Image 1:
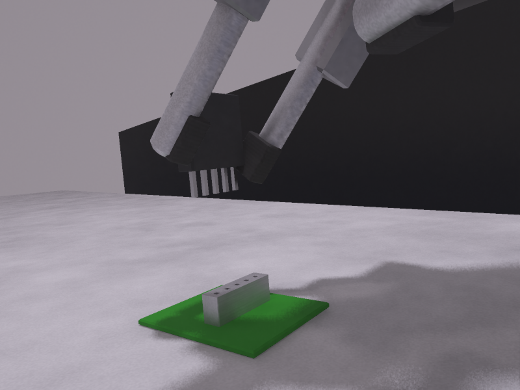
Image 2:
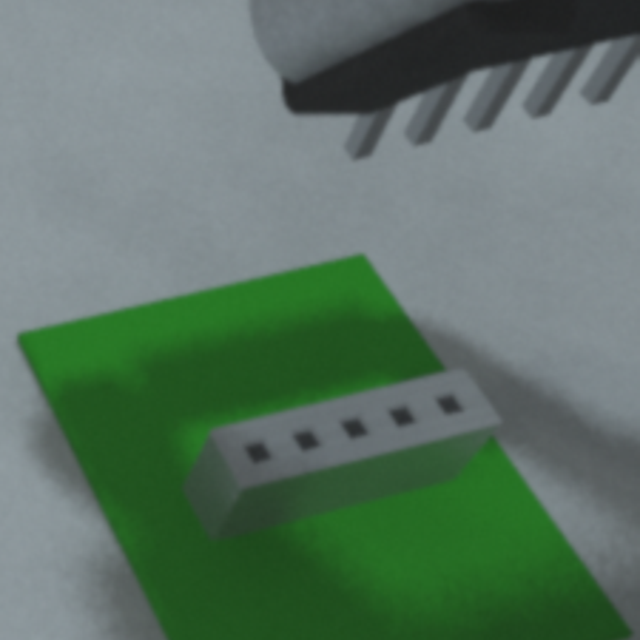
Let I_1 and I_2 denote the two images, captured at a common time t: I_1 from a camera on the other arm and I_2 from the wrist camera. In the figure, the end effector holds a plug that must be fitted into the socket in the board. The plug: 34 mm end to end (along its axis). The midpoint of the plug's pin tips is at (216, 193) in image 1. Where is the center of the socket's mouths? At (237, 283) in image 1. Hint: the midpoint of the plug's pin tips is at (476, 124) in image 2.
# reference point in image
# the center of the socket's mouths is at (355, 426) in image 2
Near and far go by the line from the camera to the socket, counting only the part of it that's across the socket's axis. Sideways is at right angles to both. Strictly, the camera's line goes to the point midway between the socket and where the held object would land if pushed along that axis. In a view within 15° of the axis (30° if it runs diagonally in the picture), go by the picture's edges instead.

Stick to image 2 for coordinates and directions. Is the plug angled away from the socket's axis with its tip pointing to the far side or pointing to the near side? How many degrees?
Far side, 0.6 degrees

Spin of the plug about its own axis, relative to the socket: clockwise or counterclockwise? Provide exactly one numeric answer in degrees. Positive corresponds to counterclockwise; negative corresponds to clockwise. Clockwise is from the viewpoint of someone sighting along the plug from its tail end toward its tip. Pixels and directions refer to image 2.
0.0

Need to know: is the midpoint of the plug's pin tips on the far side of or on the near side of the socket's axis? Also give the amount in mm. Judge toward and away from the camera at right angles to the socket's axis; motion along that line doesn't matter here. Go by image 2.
Far side, 3.7 mm

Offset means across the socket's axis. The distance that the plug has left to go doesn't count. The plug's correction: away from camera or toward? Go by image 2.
Toward the camera.
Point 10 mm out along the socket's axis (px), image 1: (234, 255)
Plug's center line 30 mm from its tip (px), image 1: (207, 106)
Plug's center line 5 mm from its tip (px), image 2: (507, 70)
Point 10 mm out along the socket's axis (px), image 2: (400, 359)
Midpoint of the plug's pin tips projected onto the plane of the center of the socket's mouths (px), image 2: (324, 379)
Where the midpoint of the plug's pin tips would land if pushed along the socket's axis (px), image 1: (224, 281)
